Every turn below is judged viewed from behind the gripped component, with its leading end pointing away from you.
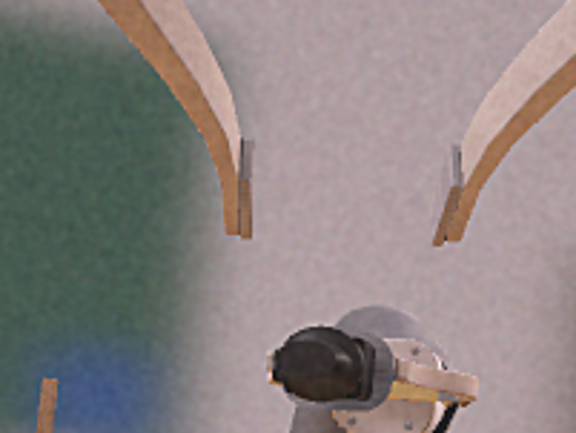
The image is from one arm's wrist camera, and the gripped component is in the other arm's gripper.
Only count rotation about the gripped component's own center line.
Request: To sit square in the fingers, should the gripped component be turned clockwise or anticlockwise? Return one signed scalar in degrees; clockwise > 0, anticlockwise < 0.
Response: 0
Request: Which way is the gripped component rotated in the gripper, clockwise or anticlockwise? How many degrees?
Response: 0°
